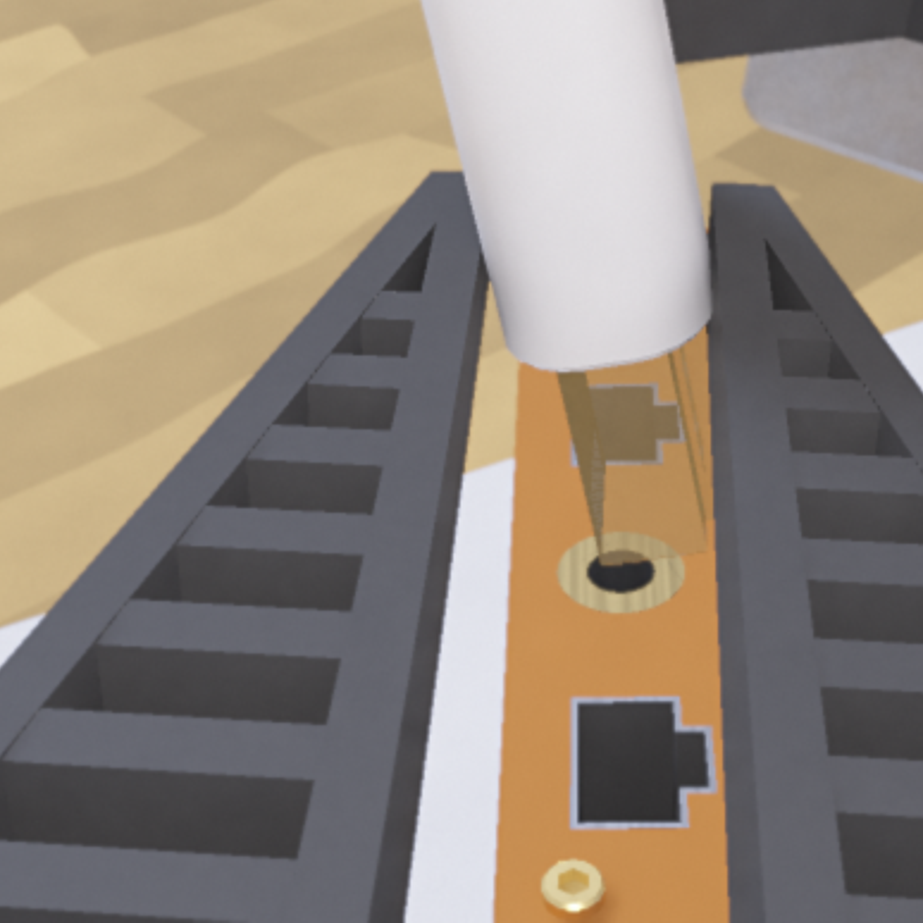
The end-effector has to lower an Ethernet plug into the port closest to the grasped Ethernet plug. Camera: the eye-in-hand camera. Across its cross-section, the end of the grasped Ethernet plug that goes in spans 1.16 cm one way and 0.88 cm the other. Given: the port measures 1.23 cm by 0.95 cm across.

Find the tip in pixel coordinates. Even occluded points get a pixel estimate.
(654, 507)
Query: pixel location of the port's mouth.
(627, 760)
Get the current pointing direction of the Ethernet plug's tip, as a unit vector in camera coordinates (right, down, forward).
[0.21, 0.88, 0.43]
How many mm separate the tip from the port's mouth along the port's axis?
27 mm
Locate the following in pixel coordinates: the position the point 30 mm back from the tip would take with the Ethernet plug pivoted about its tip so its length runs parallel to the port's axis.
(649, 77)
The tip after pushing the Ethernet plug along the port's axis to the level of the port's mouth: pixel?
(658, 815)
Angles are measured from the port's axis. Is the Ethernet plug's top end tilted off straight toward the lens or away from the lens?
Away from the lens, 2.5 degrees.
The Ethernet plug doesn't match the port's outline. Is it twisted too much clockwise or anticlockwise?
clockwise
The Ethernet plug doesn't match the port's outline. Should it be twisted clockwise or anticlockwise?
anticlockwise
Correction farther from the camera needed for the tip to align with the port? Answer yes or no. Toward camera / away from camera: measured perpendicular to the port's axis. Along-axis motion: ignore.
yes
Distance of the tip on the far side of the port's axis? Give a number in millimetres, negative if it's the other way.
-5
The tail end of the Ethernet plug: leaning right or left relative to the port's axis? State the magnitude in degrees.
left, 9.5 degrees
